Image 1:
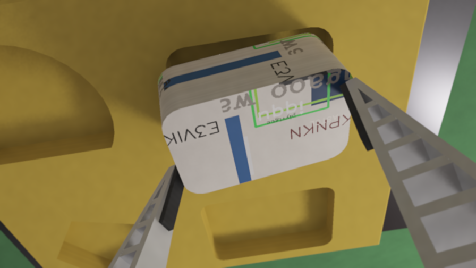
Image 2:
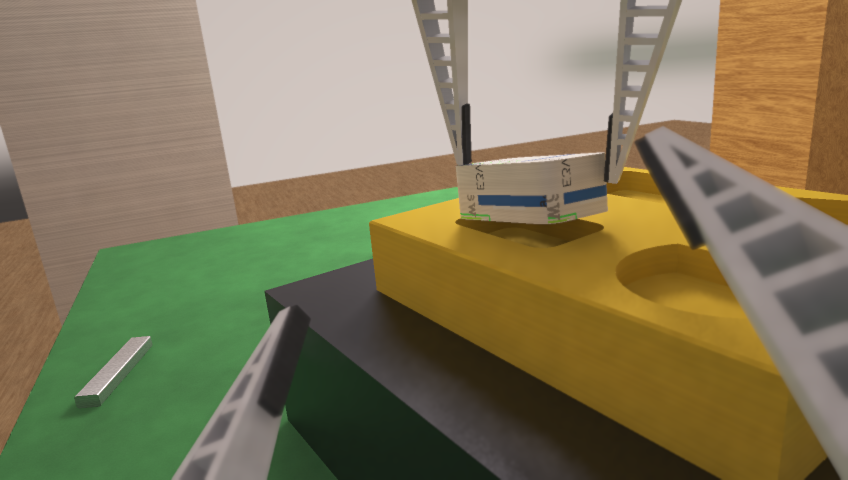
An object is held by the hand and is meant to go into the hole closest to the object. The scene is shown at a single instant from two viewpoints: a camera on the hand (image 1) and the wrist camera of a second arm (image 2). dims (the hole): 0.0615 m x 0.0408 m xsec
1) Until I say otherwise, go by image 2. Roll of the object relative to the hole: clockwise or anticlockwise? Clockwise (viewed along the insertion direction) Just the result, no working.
Anticlockwise
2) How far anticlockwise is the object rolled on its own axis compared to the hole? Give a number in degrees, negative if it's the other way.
1.6
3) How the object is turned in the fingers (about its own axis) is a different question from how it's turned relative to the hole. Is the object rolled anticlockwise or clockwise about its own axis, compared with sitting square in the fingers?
Clockwise
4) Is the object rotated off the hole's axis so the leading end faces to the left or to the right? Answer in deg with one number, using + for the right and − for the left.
2.6
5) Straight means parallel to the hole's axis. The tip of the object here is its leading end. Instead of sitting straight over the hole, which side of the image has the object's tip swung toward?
Right
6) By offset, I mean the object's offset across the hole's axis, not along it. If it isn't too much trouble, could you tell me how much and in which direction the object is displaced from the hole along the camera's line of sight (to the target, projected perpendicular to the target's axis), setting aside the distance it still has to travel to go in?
2 mm toward the camera
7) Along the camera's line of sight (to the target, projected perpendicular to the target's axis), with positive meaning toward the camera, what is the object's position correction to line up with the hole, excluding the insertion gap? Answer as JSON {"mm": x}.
{"mm": -2}
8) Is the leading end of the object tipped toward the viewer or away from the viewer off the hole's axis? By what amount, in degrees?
Toward, 8.3 degrees
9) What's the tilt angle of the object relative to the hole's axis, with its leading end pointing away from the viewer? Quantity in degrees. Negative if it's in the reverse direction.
-8.3
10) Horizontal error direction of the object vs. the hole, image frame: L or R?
R
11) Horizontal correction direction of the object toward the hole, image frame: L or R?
L
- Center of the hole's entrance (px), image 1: (253, 87)
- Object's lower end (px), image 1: (246, 95)
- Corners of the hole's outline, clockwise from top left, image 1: (160, 51), (334, 23), (330, 117), (186, 139)
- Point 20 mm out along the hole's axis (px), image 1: (259, 117)
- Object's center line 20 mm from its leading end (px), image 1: (260, 129)
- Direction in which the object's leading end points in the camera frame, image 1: [-0.22, -0.64, 0.74]
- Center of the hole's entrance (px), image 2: (525, 224)
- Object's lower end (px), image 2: (530, 214)
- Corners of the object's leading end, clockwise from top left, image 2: (454, 218), (514, 206), (615, 209), (551, 224)
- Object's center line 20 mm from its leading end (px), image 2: (527, 168)
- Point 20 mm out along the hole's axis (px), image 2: (524, 180)
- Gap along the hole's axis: 5 mm
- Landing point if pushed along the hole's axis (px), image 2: (530, 225)
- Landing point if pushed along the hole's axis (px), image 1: (245, 88)
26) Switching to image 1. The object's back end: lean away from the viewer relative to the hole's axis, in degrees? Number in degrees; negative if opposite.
4.3
